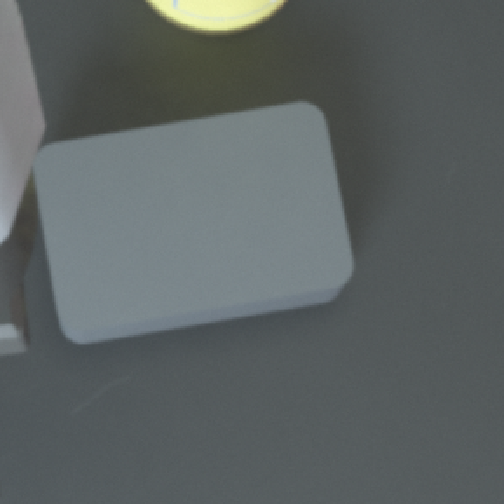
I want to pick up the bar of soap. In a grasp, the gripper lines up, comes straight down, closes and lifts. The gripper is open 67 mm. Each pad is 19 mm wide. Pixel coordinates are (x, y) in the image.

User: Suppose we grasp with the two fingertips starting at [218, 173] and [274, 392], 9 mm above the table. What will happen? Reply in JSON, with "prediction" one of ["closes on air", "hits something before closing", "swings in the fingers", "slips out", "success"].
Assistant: {"prediction": "hits something before closing"}
